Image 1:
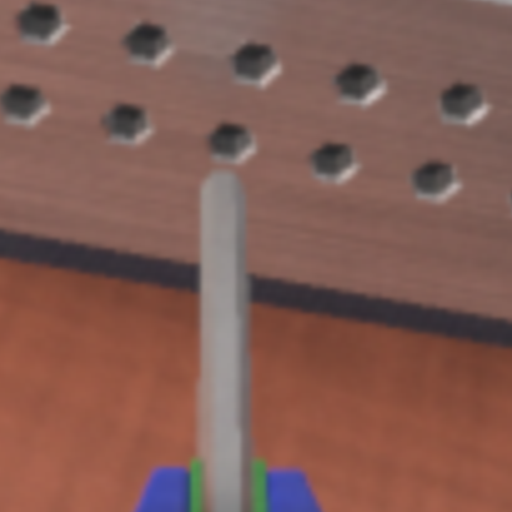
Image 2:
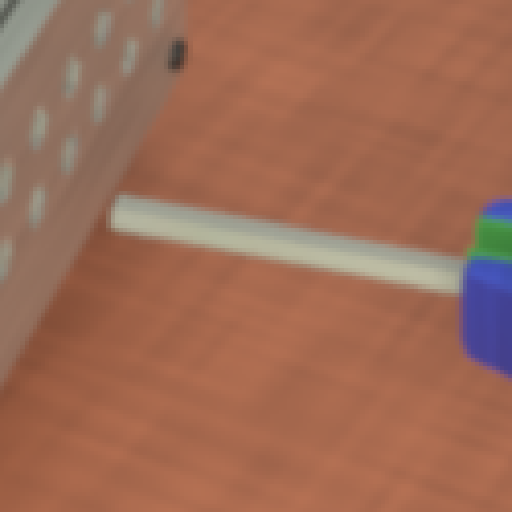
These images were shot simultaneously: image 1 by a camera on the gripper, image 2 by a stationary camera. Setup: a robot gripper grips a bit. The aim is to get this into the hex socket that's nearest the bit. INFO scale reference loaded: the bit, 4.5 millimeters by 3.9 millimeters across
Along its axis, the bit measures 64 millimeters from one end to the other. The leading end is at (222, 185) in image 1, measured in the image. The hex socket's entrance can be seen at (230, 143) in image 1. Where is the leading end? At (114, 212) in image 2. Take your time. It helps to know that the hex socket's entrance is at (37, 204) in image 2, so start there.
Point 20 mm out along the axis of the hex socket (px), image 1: (233, 271)
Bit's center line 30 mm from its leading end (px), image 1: (225, 412)
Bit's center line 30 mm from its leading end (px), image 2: (369, 260)
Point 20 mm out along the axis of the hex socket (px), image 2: (204, 235)
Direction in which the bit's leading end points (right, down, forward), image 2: [-0.97, -0.15, 0.18]
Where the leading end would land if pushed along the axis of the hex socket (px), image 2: (34, 197)
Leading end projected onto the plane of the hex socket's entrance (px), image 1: (221, 127)
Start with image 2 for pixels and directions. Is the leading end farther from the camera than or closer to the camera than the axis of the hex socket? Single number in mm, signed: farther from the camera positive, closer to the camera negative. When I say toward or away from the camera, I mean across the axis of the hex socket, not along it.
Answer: -2.2
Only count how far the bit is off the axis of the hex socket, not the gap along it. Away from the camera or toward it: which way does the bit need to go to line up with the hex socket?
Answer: away
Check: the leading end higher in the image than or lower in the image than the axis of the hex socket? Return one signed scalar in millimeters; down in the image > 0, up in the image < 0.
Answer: -0.7
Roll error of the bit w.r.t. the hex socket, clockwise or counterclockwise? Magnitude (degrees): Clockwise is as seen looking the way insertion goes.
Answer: Can't tell exactly from this view: somewhere between 6° counterclockwise and 38° counterclockwise. I'd look again from closer, or from another side.
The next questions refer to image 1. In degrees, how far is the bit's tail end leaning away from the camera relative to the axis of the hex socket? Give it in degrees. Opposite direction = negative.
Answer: 0
